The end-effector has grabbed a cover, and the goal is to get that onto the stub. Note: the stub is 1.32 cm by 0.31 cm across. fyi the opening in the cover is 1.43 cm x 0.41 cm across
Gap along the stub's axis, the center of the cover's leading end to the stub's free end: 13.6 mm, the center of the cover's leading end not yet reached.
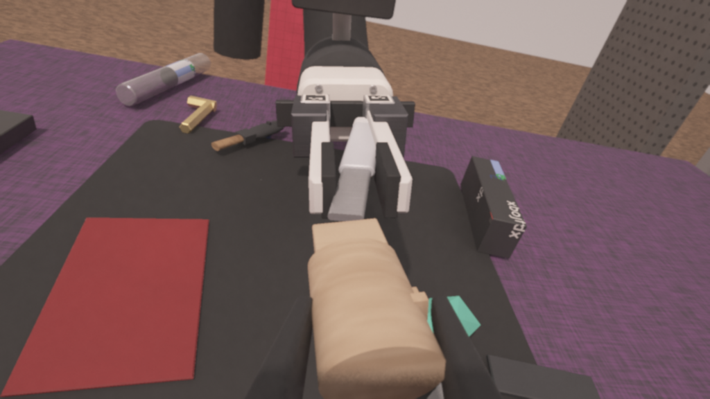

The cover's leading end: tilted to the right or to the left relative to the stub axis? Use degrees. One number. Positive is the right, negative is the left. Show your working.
Leading end at (345, 236)
50 mm back along its center line: (375, 345)
If it were straight, that would be at (318, 359)
The difference has a component of 52.1 px to the right
At about 4.47 px/mm, that's 52.1 / 4.47 = 11.7 mm
Its rear end leans asin(11.7 / 50) = 14° that way, so its leading end points to the left
Answer: -14
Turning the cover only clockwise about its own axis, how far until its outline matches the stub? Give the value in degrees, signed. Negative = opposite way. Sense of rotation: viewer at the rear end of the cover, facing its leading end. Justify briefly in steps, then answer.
Across its leading end, its midline runs from (313, 239) to (377, 232)
Matched to the stub, that would run from (313, 237) to (377, 234)
So it's rolled about 3° anticlockwise
Answer: +3
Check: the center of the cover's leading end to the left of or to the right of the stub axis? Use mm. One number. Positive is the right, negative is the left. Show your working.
Leading end at (345, 236), stub at (345, 217)
Gap along the axis ≈ 13.6 mm
Pushed straight on, it lands at (350, 215)
Its miss has a component of 3.8 px to the right
Scale that way ≈ 2.75 px/mm
Offset = 3.8 / 2.75 = 1.4 mm
Answer: +1.4
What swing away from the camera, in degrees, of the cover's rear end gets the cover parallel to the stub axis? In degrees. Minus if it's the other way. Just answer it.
+8
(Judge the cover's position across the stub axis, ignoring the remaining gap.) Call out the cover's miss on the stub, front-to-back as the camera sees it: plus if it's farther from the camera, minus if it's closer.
-1.4 mm
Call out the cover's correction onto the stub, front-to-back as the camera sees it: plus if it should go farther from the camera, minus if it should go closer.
+1.4 mm
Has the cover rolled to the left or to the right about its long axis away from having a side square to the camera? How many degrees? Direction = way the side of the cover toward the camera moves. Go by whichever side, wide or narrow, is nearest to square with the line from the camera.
right, 11 degrees
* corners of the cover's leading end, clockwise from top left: (312, 224), (376, 217), (377, 247), (314, 254)
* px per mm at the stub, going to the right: 2.7
